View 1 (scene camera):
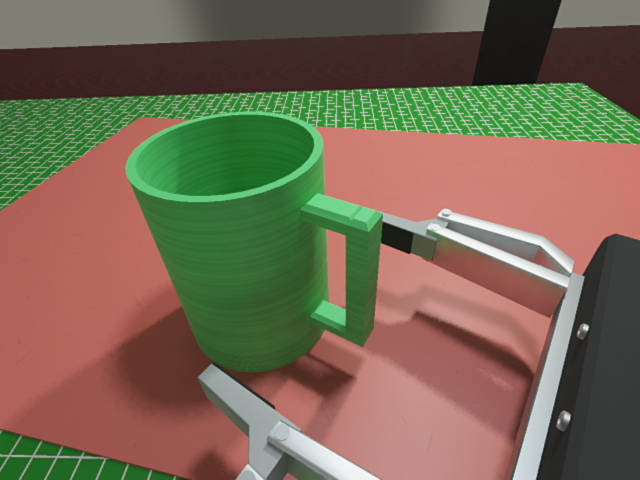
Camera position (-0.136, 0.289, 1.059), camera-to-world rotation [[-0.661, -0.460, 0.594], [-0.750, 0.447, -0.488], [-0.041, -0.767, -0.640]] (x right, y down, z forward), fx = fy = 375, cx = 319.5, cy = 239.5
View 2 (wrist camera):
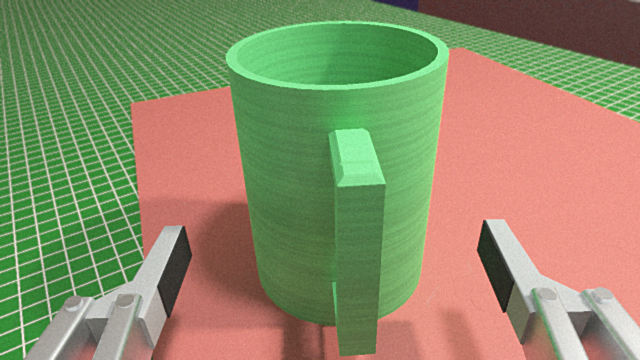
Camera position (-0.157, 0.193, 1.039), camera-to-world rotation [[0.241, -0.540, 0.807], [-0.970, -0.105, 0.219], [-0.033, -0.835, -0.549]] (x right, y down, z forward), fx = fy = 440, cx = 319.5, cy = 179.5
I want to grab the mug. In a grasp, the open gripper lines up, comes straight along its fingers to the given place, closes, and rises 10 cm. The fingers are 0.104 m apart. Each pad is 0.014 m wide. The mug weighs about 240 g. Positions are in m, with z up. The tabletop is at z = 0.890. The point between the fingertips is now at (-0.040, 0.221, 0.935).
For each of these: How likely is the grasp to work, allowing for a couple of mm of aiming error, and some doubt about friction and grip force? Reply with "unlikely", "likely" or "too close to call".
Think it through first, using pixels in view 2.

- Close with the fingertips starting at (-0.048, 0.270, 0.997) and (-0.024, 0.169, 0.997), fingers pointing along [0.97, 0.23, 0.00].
Open fingertips: (156, 70) and (520, 59)
Their height above the table: 0.107 m
Way in: clear.
The fingers overlap it by 0.006 m from their tips.
They meet a corner or a slope.
That's too steep for friction to hold.
Answer: unlikely
